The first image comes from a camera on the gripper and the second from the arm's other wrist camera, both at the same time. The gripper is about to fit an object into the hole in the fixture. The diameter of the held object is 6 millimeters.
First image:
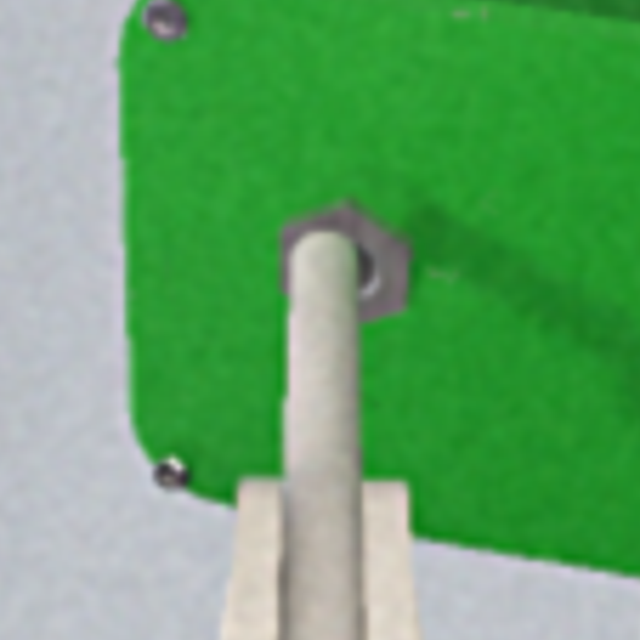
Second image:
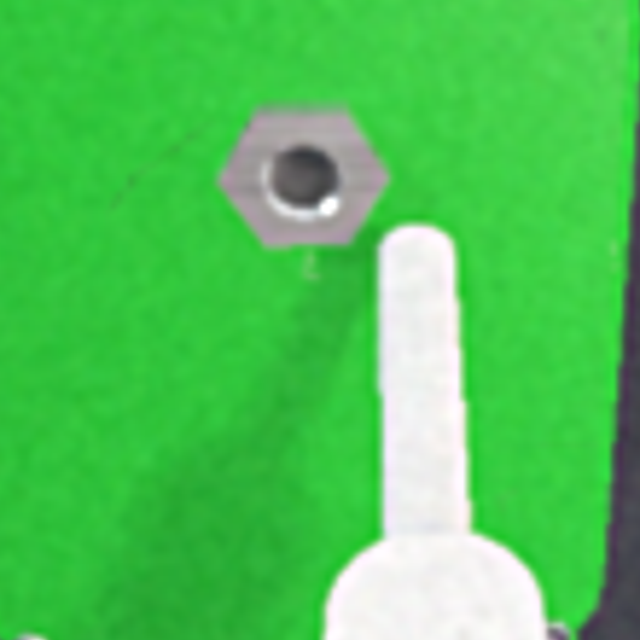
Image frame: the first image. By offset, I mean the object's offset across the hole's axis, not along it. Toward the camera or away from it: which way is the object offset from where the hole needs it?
Toward
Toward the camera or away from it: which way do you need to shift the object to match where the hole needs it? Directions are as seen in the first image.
Away
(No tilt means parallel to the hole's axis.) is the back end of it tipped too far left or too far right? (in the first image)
right
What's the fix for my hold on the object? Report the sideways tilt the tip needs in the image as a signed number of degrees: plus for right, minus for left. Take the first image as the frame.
11.3°
